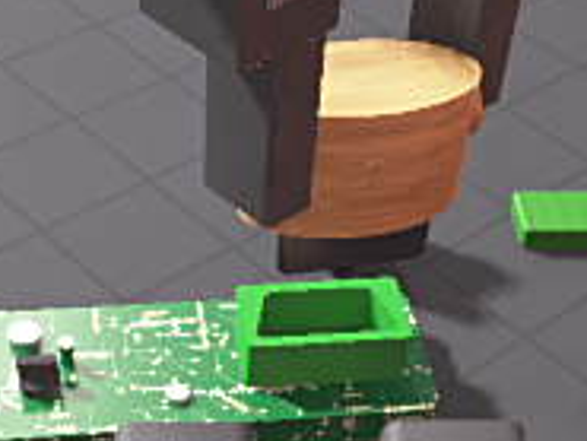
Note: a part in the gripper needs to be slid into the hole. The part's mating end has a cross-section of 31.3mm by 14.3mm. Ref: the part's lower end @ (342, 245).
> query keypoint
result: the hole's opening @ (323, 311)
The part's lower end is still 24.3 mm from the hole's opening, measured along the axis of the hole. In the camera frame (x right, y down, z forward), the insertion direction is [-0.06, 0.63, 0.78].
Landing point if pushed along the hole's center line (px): (331, 333)
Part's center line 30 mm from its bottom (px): (358, 117)
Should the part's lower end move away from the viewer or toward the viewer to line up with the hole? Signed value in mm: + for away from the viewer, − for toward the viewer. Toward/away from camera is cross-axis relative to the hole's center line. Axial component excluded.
6.9
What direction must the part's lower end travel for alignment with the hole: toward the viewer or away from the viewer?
Away
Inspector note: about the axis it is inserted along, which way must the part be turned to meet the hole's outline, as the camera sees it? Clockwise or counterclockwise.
clockwise
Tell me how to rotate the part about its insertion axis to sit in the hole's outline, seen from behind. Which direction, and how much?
Clockwise, 6 degrees
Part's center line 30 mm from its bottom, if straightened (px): (358, 117)
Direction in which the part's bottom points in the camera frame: [-0.06, 0.63, 0.78]
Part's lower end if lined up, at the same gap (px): (334, 222)
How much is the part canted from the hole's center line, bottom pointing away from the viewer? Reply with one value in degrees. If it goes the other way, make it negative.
0
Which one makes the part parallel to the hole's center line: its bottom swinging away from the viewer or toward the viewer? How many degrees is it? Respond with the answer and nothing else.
0°
